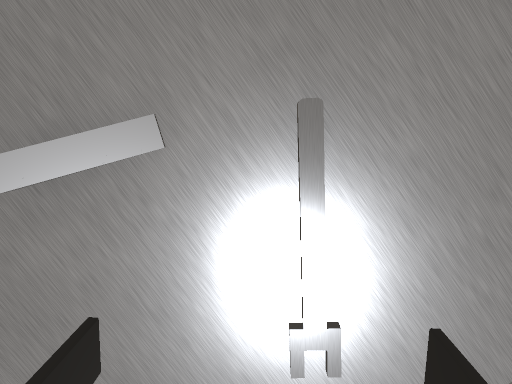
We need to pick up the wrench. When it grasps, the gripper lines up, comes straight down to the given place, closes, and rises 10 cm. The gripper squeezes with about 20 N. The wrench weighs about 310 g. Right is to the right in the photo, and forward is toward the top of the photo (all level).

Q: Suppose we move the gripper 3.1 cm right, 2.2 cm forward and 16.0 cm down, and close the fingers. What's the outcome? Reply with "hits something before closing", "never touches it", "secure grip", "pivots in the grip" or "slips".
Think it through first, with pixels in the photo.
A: Open fingertips: (237, 193) and (382, 197)
Their height above the table: 0.7 cm
Way in: clear.
The fingers overlap it by 0.3 cm from their tips.
Width at the pads: 1.8 cm
Once gripped, the pads press on it head-on.
Weight: about 310 g
Center of mass: (313, 256), 4.5 cm horizontally from the middle of where it's gripped
The pads can hold that.
Answer: secure grip
